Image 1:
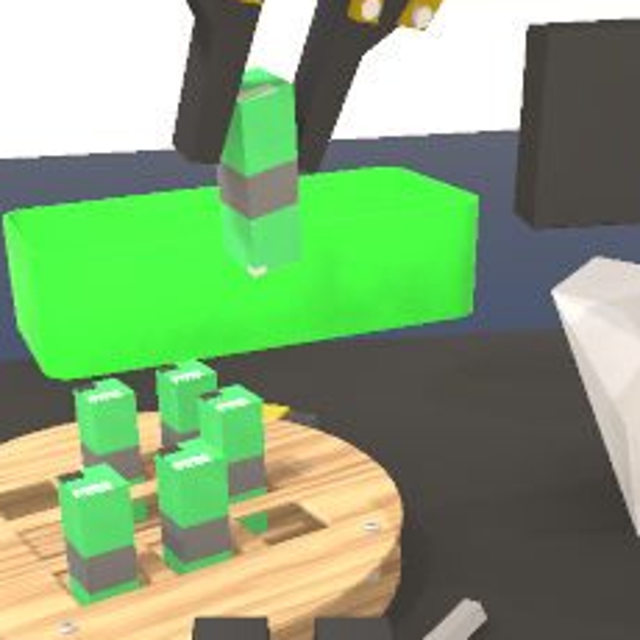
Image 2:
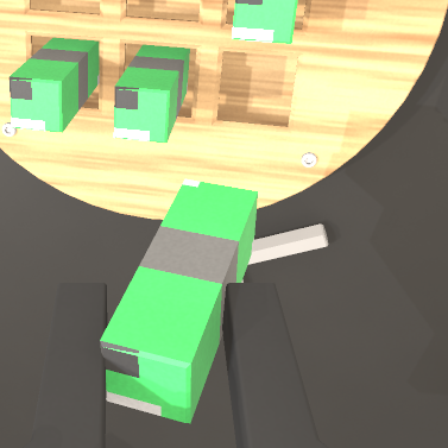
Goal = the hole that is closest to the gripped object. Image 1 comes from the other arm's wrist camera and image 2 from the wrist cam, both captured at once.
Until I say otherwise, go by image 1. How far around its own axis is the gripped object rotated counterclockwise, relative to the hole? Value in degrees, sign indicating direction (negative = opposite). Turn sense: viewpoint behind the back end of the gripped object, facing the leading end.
1.4
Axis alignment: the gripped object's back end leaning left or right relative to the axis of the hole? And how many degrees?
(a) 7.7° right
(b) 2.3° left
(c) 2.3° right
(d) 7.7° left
b
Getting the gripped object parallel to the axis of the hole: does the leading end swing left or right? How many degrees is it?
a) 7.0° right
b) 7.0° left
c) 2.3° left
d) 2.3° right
c
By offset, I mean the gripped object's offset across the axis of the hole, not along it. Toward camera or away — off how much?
2.4 mm toward the camera.
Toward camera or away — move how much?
2.4 mm away from the camera.
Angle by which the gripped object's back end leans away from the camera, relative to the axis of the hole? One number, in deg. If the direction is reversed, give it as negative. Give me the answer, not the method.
-14.3
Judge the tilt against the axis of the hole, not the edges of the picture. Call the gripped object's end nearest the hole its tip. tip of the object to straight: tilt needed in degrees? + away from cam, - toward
-14.3°
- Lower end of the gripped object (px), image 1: (263, 258)
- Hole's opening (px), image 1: (282, 519)
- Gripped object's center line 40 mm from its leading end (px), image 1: (251, 102)
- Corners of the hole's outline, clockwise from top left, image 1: (233, 514), (293, 496), (332, 523), (270, 543)
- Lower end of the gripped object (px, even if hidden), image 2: (220, 212)
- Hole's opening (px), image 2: (256, 90)
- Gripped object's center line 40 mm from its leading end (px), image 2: (154, 363)
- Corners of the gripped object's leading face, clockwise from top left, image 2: (188, 180), (255, 191), (251, 244), (188, 231)
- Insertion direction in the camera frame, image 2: [0.20, -0.47, 0.86]
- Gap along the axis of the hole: 76.2 mm
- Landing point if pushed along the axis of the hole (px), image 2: (242, 91)
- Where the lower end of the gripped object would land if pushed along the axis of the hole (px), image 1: (272, 523)
